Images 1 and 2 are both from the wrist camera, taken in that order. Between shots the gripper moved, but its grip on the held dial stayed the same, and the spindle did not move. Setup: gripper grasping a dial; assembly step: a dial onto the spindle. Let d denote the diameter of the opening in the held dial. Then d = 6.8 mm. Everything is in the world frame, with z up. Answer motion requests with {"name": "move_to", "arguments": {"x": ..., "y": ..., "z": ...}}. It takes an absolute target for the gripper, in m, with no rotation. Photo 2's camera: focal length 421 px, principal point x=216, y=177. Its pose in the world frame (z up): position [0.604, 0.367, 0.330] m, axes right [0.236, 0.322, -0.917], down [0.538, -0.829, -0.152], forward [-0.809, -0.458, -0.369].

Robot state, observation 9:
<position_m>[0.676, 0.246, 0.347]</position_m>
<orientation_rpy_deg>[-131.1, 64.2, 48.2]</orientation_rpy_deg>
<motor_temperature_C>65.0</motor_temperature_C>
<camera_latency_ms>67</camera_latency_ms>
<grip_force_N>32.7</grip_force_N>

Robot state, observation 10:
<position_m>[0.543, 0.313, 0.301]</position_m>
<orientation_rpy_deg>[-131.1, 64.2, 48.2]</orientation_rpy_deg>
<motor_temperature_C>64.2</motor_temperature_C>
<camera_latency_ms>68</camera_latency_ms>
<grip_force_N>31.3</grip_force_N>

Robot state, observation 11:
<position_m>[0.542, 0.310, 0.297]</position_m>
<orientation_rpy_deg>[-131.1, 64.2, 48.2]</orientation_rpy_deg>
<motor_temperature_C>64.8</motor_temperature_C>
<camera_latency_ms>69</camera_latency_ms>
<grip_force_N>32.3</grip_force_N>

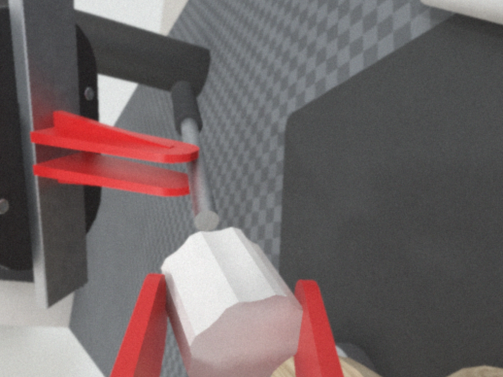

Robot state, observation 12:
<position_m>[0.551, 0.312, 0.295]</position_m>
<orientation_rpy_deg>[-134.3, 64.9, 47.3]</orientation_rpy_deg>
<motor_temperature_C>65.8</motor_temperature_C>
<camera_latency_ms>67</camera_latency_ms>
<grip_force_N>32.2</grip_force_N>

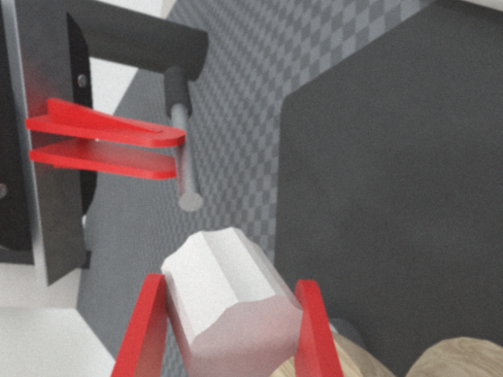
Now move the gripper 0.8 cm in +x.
{"name": "move_to", "arguments": {"x": 0.559, "y": 0.312, "z": 0.295}}
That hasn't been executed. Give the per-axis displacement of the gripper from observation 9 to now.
[-0.125, 0.066, -0.052]
